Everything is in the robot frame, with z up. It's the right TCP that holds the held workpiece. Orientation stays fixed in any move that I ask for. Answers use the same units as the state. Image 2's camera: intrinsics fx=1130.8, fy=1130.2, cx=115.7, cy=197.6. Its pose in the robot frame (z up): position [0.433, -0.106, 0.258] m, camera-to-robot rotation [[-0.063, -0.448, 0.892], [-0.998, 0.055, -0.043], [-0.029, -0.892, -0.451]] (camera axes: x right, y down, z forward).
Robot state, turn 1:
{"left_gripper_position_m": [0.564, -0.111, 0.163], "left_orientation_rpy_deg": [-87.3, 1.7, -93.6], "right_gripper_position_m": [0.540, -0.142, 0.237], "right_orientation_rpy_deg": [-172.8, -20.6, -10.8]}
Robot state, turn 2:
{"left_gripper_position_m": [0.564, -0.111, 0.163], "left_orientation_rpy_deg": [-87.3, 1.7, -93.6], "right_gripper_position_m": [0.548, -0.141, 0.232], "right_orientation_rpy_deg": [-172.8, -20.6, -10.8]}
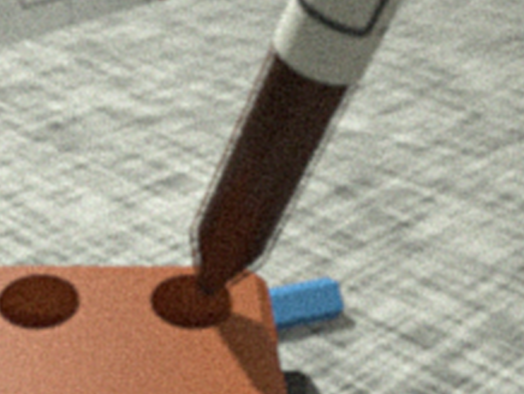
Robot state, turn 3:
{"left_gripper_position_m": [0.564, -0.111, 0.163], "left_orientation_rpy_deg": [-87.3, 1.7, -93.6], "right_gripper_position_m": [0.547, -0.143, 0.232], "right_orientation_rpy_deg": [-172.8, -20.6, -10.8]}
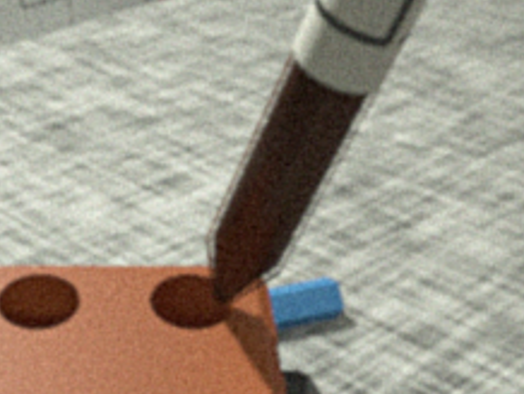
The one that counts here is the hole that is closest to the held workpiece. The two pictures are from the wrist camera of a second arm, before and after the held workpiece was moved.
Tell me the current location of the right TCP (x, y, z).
[0.547, -0.143, 0.232]
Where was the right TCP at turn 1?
[0.540, -0.142, 0.237]
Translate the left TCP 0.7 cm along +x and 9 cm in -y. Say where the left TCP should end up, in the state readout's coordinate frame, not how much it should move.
[0.571, -0.201, 0.163]
